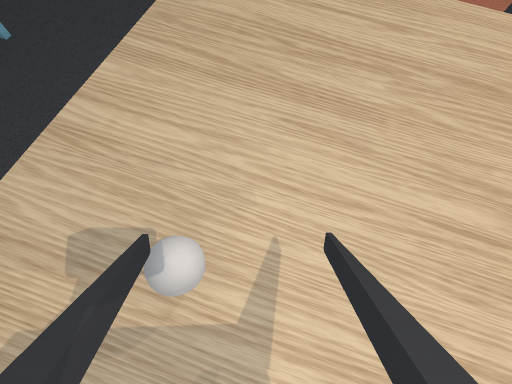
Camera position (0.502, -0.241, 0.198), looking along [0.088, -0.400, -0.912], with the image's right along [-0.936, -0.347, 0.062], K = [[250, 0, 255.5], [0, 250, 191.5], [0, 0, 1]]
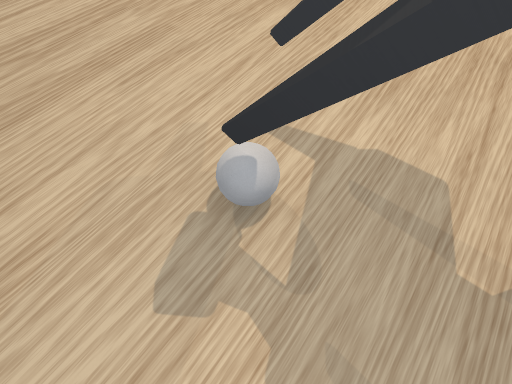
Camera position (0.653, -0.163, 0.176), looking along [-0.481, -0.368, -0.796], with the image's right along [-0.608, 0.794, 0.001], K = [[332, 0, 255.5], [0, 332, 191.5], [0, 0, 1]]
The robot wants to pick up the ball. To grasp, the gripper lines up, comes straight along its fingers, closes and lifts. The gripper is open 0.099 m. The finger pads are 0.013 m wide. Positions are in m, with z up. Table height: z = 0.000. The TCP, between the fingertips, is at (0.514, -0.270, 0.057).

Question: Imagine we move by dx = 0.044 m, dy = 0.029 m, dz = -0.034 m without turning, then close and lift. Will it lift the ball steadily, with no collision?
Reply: Yes.
